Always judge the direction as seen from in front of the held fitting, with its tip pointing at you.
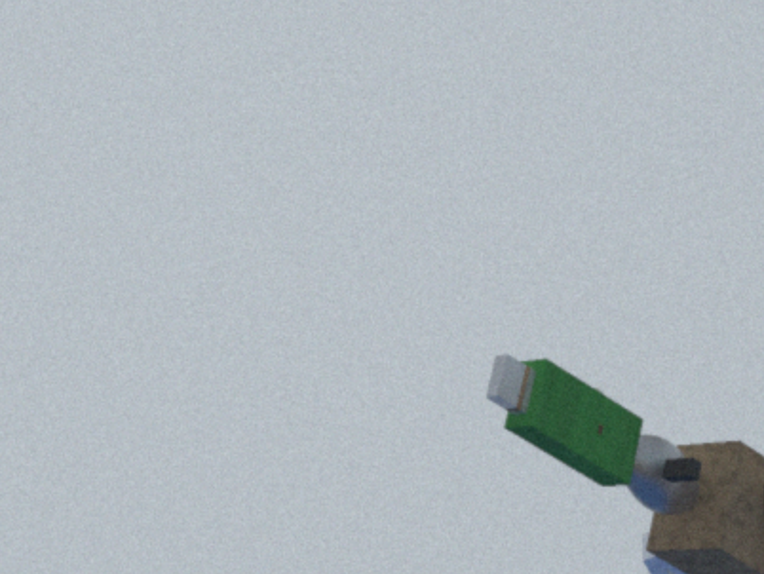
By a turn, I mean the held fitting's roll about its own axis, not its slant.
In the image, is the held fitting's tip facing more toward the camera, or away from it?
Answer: toward

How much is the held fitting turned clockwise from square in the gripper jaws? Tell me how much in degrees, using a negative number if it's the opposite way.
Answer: 17
